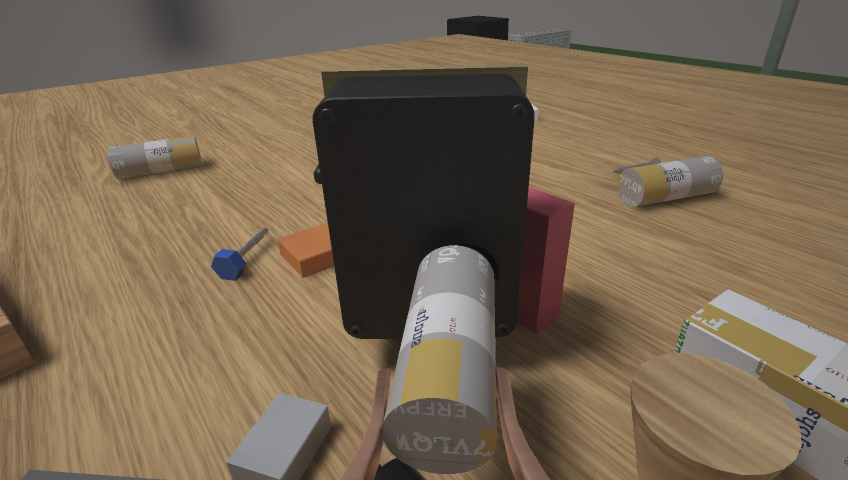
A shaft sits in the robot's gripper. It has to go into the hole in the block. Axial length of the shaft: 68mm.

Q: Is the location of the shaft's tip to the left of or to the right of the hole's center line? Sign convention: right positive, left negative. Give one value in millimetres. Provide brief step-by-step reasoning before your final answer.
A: Tip at (455, 278), hole at (462, 275)
Gap along the axis ≈ 9.9 mm
Pushed straight in, it lands at (454, 263)
Its miss has a component of 7.4 px left
Scale that way ≈ 2.61 px/mm
Offset = 7.4 / 2.61 = 2.8 mm
So: -2.8
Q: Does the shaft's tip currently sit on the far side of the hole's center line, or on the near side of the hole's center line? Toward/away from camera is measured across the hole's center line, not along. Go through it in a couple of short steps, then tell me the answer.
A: Tip at (455, 278), hole at (462, 275)
Gap along the axis ≈ 9.9 mm
Pushed straight in, it lands at (454, 263)
Its miss has a component of 12.2 px to the near side
Scale that way ≈ 2.17 px/mm
Offset = 12.2 / 2.17 = 5.6 mm
So: near side
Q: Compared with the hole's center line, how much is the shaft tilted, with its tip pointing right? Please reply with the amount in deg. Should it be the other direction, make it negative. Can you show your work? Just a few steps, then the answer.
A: Tip at (455, 278)
50 mm back along its center line: (444, 382)
If it were straight, that would be at (462, 382)
The difference has a component of 17.4 px left
At about 3.66 px/mm, that's 17.4 / 3.66 = 4.8 mm
Its tail end leans asin(4.8 / 50) = 6° that way, so its tip points right
So: 6
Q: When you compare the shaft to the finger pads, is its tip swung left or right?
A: right
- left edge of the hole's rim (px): (426, 277)
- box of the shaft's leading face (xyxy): [417, 245, 494, 308]
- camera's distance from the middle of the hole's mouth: 18.6 cm
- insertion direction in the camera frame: [0.01, -0.51, 0.86]
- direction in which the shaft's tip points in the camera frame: [0.10, -0.51, 0.86]
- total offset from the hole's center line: 6.3 mm
